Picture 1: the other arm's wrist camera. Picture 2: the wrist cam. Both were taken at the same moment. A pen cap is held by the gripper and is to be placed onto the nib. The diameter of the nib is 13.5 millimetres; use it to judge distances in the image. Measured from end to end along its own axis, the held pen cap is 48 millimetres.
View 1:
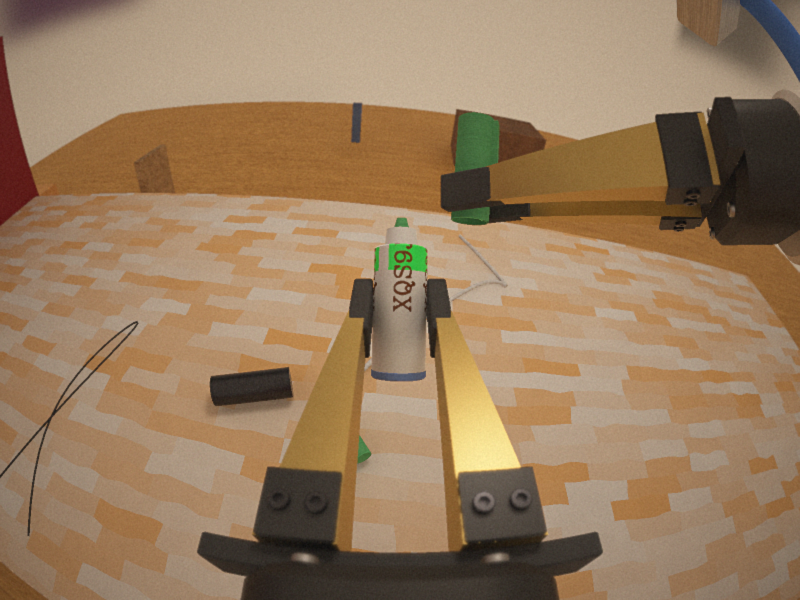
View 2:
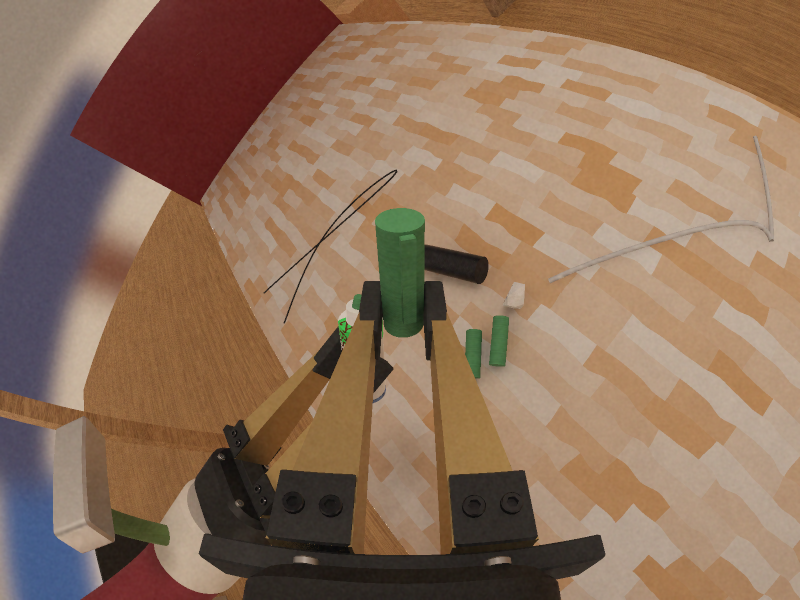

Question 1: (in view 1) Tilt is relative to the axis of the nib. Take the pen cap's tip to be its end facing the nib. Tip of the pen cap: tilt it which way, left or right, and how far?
5.0° to the right
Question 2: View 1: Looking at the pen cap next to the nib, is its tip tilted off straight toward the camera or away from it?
Its tip is tilted off away from the camera.
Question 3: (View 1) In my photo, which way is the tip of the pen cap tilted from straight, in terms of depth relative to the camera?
Away from the camera
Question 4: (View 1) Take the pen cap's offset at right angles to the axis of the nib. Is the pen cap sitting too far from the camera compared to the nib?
Yes
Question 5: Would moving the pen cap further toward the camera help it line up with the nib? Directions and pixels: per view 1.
Yes
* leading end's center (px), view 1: [469, 221]
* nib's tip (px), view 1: [401, 218]
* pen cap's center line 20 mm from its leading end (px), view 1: [472, 177]
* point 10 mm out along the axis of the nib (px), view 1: [402, 195]
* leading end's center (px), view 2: [403, 323]
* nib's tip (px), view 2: [358, 296]
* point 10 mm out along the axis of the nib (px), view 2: [356, 277]
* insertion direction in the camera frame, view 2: [0.00, 0.82, 0.58]
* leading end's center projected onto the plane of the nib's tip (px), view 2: [403, 325]
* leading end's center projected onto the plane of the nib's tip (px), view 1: [469, 224]
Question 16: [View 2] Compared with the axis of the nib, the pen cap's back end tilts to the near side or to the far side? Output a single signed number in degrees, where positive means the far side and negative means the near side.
-6.5
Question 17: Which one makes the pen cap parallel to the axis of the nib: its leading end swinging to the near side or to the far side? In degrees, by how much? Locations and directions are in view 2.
6.5° to the near side
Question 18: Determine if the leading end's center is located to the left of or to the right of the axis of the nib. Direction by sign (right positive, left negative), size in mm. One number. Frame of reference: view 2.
18.9
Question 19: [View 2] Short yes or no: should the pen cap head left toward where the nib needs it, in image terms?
Yes
